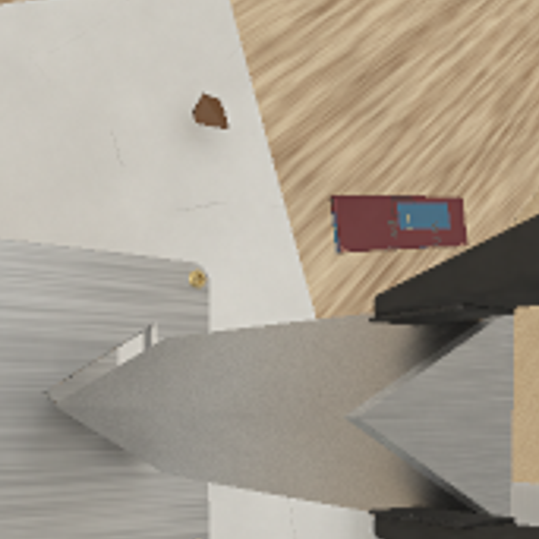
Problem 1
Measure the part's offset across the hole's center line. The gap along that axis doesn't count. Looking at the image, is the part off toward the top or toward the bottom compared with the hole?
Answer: It's off toward the bottom of the image.
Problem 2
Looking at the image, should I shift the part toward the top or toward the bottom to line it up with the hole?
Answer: Shift it toward the top of the image.
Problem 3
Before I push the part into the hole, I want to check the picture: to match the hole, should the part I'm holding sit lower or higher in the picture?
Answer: higher
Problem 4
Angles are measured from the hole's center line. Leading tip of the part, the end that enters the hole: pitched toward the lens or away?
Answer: Away
